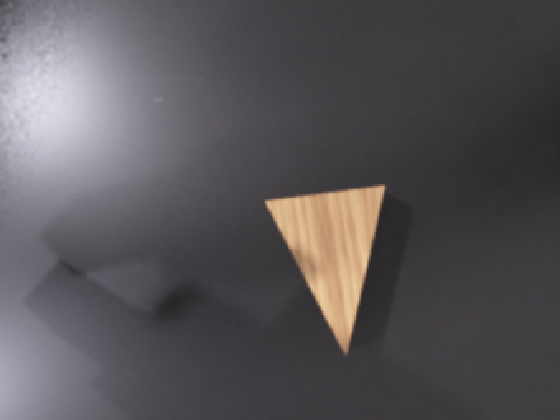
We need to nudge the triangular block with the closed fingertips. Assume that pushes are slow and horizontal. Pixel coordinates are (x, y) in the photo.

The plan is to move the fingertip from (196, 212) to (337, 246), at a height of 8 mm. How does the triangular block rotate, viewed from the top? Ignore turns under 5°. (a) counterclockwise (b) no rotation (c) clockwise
c
